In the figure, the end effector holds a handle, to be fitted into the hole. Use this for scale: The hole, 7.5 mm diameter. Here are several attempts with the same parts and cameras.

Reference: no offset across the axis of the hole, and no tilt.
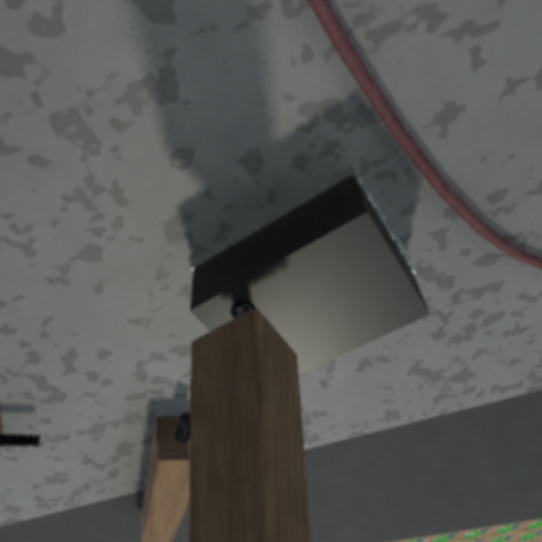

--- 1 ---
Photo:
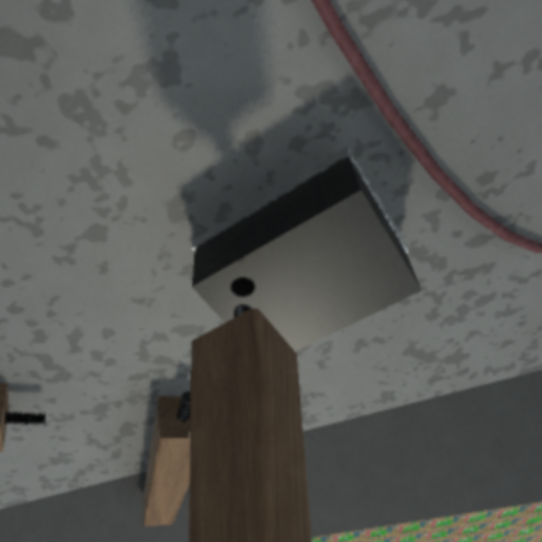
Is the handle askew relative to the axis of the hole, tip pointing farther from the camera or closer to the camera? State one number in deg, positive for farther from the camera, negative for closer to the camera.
0

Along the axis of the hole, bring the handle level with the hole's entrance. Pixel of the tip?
[242, 287]

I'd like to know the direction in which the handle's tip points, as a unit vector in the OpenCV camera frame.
[0.00, -0.66, 0.75]

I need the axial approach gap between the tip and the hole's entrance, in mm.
11 mm

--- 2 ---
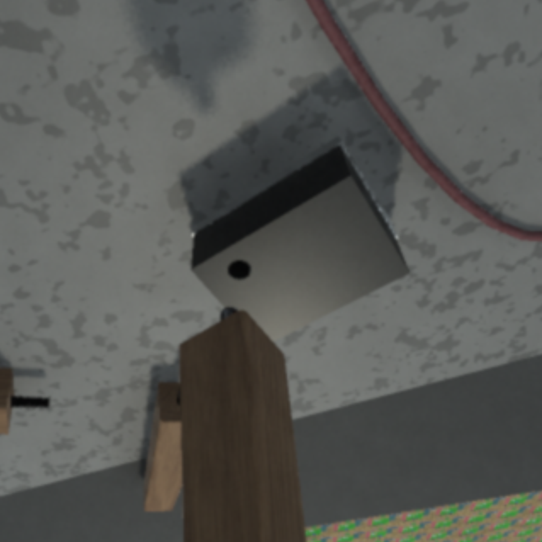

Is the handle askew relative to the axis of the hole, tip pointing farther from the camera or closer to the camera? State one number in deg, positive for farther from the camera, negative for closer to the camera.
0

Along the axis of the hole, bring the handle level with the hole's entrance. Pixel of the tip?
[229, 270]

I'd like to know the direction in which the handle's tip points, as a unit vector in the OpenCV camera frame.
[-0.04, -0.66, 0.75]

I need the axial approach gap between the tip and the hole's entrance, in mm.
23 mm
